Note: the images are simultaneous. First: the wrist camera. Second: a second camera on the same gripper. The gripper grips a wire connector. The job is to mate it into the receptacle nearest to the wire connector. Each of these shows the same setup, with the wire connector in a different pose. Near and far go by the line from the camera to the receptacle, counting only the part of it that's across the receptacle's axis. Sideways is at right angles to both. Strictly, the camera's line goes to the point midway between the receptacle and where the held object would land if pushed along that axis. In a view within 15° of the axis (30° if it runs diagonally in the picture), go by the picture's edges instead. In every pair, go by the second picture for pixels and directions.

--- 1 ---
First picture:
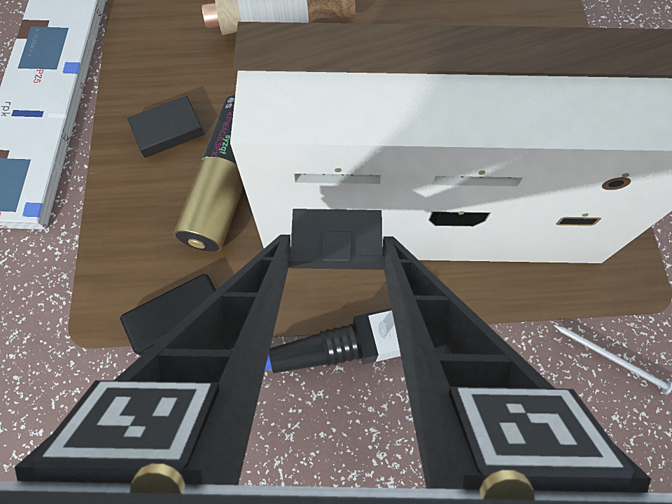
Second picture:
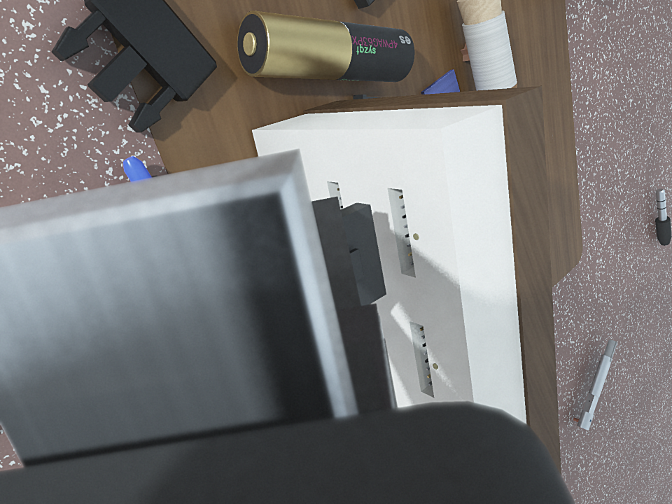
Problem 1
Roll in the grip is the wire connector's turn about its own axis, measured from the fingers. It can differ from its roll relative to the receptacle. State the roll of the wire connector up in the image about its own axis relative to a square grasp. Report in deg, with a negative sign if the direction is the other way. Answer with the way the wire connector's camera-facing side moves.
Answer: 0
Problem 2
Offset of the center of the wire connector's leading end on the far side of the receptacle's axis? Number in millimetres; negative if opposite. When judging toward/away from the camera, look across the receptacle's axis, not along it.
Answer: 0.0
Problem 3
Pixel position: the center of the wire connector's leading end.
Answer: (372, 248)

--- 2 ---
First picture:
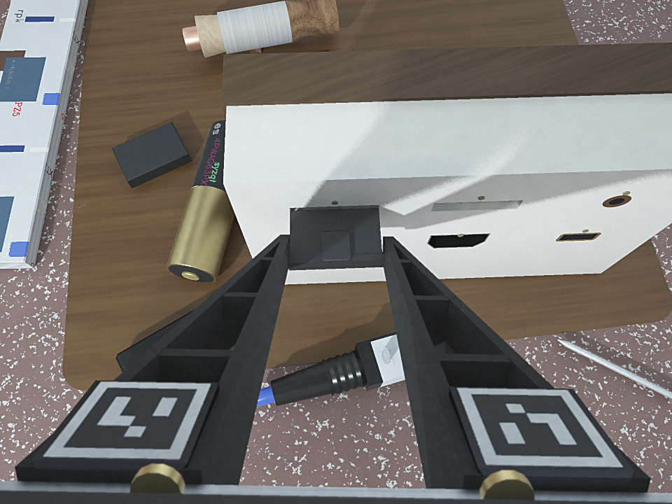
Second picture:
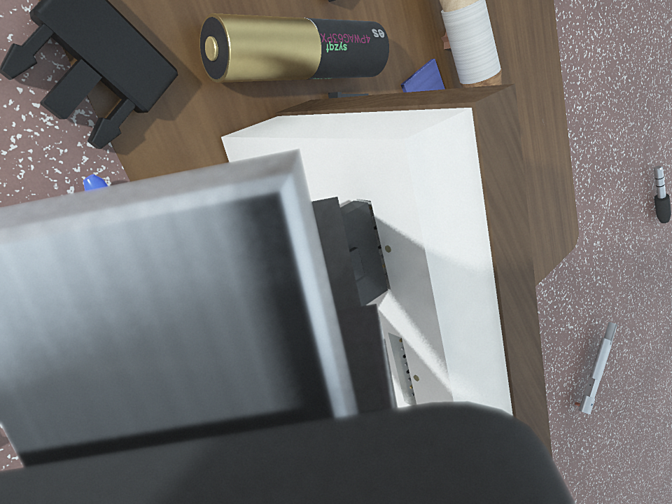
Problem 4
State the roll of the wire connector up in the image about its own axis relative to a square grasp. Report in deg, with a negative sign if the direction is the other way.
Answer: 0
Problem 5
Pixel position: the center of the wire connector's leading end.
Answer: (371, 245)

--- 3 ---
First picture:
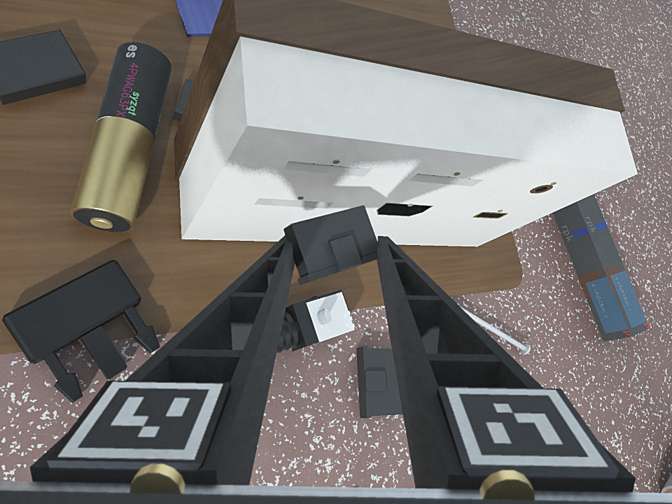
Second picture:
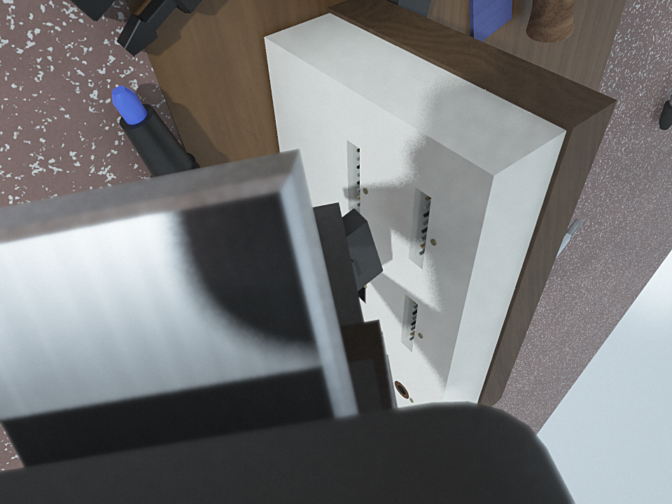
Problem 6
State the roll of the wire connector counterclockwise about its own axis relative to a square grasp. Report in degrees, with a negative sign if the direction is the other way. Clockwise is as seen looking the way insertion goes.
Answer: -32
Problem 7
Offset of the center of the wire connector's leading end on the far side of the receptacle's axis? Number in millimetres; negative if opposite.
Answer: +3.0
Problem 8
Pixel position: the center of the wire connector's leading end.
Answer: (370, 241)

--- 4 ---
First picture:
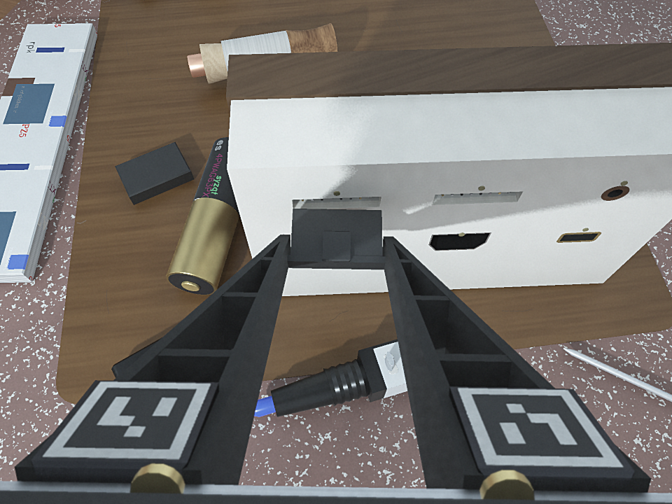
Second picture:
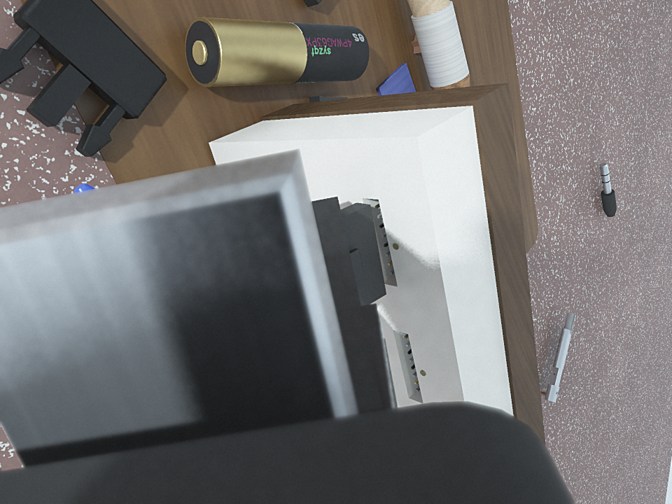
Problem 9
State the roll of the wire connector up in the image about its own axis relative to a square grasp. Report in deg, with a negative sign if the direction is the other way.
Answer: 0
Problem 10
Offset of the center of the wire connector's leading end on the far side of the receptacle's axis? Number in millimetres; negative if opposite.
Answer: +0.1
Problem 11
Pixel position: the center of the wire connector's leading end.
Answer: (372, 248)

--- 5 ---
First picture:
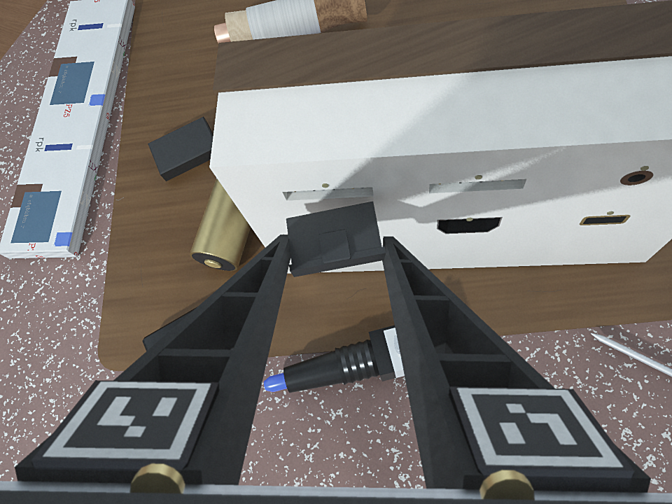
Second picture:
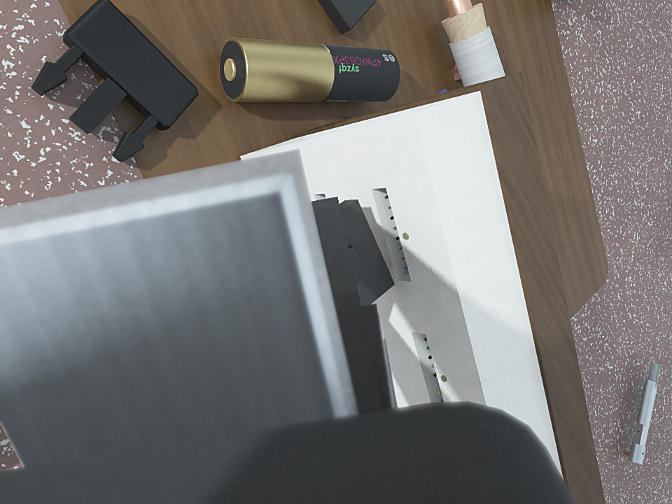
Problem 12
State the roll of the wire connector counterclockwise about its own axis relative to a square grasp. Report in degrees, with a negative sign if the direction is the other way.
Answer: +8
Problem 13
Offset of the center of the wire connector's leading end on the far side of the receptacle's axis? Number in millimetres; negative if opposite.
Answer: +3.6
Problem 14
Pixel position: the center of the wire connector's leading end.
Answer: (371, 242)

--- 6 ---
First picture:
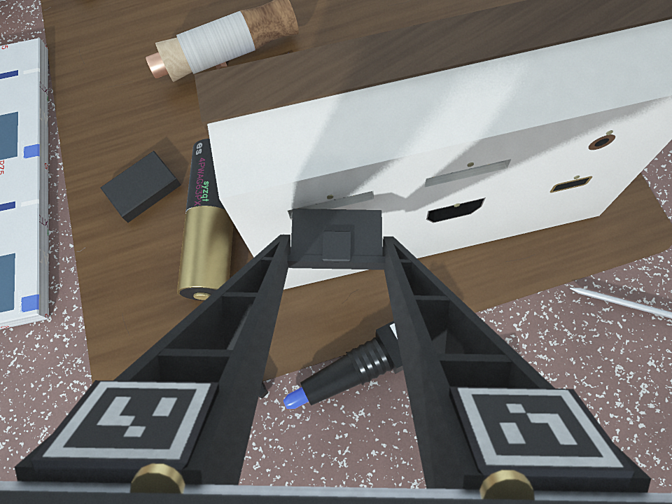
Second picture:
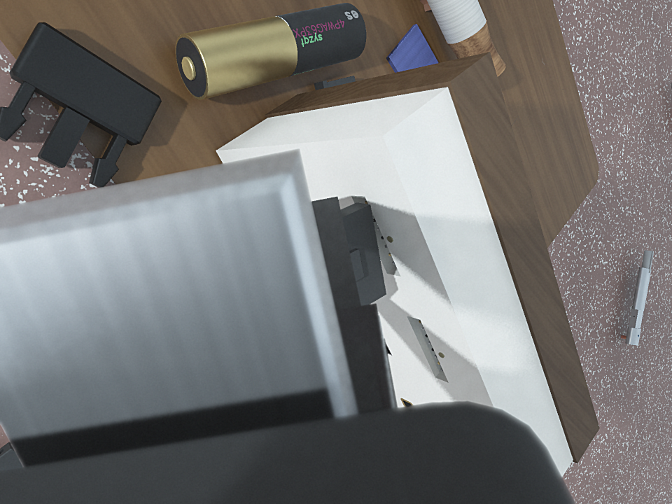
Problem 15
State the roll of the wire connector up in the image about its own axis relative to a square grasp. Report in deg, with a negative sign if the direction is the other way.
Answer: 0
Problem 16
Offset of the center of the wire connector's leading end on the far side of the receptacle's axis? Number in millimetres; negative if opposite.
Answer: -0.8
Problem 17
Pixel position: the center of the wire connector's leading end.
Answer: (372, 248)
